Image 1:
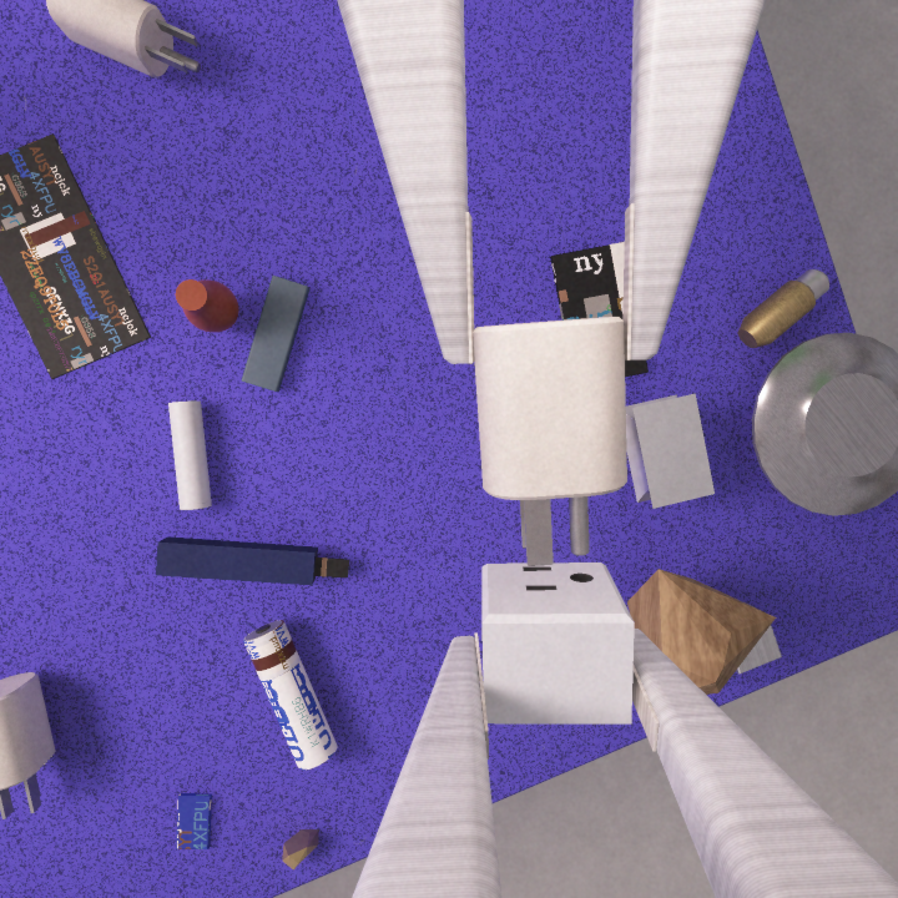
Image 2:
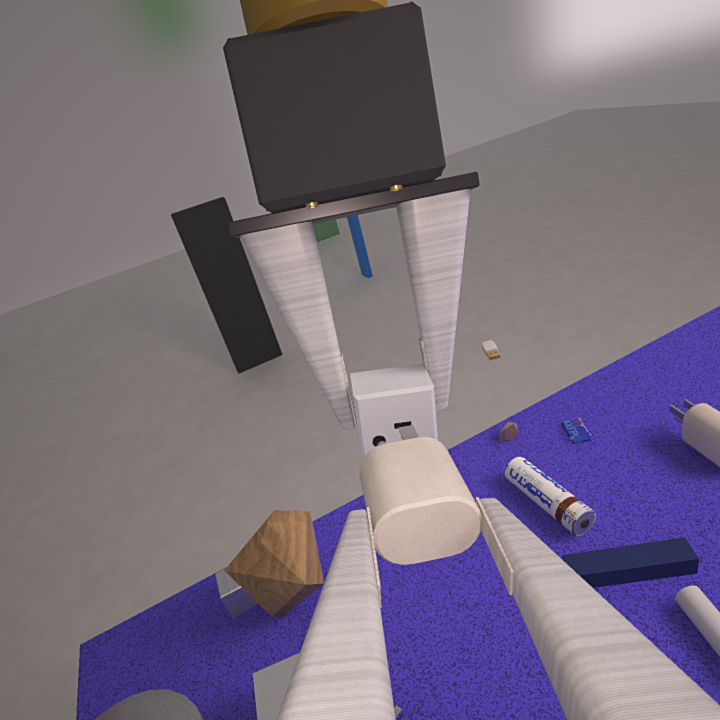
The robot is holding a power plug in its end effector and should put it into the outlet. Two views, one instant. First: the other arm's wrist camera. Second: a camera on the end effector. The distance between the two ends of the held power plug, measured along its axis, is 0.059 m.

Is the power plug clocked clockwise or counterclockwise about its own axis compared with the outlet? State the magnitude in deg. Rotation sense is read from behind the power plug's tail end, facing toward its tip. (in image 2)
counterclockwise, 2 deg

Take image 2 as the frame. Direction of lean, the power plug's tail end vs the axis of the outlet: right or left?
right

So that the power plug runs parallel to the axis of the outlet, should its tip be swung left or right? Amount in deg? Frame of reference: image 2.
right, 3 deg

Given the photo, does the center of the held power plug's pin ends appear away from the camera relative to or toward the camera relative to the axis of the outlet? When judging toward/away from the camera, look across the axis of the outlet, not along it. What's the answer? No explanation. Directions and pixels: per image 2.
toward

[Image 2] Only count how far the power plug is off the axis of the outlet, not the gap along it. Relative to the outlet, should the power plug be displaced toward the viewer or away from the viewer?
Away from the viewer
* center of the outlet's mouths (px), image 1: (558, 577)
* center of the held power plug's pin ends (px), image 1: (557, 554)
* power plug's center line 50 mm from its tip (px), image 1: (548, 358)
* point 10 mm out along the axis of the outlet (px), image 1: (559, 541)
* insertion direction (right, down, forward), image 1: [0.03, 0.98, 0.20]
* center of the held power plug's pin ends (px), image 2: (395, 443)
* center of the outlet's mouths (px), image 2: (392, 439)
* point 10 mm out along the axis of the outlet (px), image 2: (395, 451)
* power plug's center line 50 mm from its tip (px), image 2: (422, 516)
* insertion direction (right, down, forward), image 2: [-0.07, -0.35, 0.94]
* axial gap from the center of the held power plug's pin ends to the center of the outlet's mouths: 7 mm
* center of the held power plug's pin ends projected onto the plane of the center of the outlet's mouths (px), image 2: (393, 434)
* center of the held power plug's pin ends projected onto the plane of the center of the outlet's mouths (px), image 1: (557, 581)
